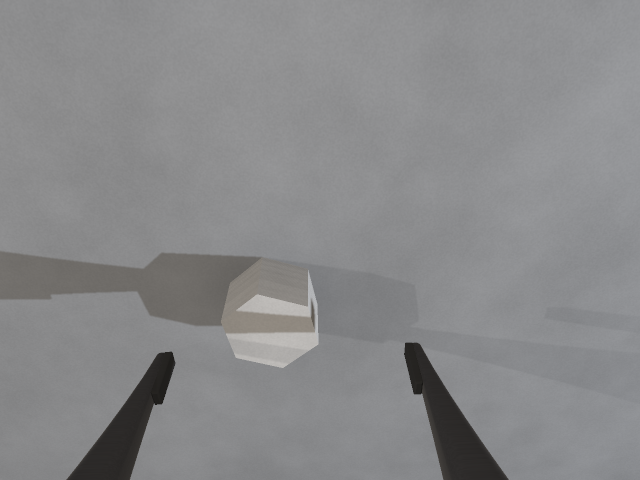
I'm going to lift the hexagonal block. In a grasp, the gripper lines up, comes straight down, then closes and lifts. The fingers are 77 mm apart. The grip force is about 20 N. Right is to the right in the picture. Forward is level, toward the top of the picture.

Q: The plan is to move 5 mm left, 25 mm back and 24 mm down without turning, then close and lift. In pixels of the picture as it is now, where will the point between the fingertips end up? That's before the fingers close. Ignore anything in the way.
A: (281, 353)

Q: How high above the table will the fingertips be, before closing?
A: 8 mm

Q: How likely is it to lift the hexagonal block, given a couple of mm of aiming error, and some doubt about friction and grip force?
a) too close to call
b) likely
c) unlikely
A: c
